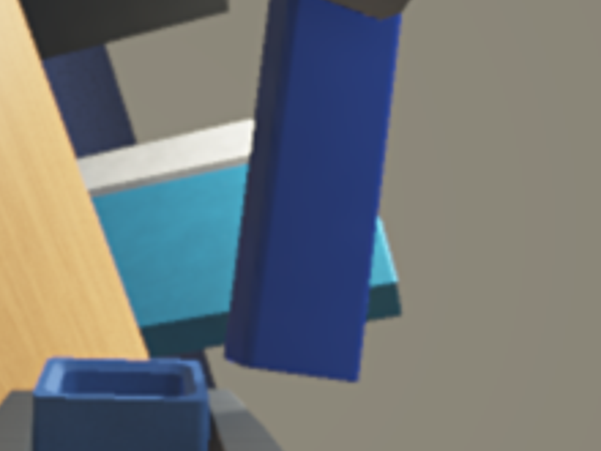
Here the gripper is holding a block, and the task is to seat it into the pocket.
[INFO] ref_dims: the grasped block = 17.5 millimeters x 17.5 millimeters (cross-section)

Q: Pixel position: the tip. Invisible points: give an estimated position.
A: (287, 370)
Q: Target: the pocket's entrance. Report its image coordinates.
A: (121, 376)
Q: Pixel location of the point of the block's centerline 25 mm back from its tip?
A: (307, 209)
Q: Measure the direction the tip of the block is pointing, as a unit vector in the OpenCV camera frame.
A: [-0.14, 0.99, -0.06]
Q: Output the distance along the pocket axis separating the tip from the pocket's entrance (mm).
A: 2
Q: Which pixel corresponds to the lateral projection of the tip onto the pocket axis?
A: (121, 362)
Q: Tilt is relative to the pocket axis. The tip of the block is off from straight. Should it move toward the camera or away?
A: away
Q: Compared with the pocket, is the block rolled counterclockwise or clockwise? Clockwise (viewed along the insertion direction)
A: counterclockwise
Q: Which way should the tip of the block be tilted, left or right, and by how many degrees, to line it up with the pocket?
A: Right, 6 degrees
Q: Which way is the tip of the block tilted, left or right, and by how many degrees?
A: Left, 6 degrees
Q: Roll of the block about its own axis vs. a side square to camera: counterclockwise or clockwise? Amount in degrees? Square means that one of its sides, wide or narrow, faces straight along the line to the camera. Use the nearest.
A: 15 degrees counterclockwise
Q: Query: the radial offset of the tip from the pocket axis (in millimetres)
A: 25
